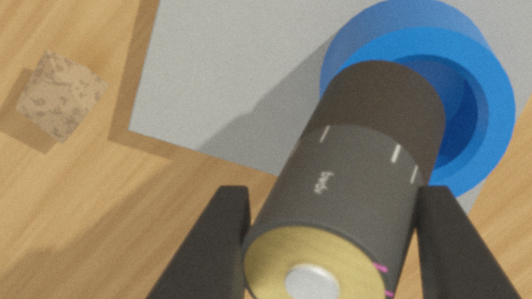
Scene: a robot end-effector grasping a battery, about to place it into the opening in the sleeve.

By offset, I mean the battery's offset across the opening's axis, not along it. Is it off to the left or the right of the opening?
left
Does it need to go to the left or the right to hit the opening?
right
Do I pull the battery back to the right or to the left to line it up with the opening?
right
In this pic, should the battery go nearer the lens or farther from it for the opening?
Farther
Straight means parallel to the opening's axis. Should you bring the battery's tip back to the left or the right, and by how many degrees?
The left, 19°
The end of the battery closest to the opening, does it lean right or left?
It leans right.
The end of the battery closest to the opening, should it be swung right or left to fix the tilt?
It should be swung left.
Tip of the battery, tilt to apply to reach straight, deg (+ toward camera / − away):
-5°
